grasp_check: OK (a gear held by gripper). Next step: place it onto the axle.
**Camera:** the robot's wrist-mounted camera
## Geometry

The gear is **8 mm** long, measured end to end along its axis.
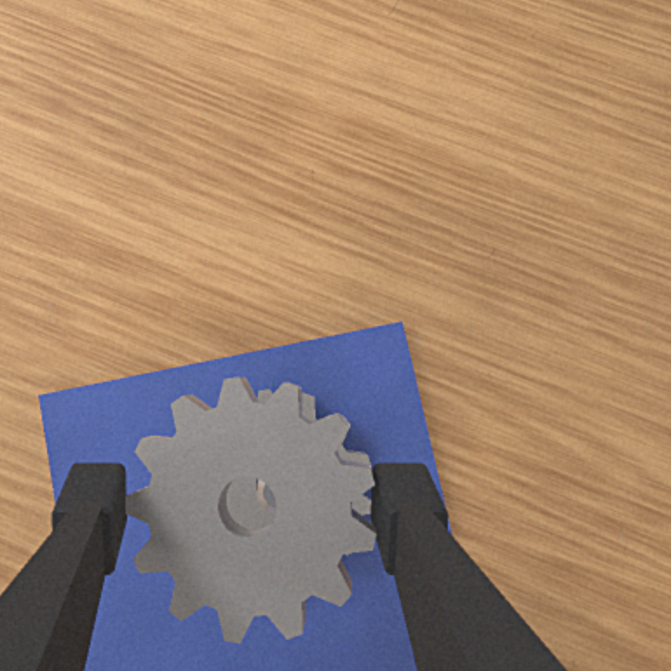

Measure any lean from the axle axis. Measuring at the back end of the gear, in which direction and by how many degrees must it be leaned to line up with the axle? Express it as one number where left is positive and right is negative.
-7°

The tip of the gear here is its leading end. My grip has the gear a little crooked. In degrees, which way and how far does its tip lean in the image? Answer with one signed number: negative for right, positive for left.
-7°

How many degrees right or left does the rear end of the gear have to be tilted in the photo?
7° right.

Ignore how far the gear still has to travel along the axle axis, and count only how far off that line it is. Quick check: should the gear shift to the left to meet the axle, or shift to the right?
It should shift to the right.

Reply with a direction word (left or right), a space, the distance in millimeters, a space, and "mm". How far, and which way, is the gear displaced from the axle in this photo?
left 5.2 mm

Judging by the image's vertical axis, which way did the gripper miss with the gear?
Up
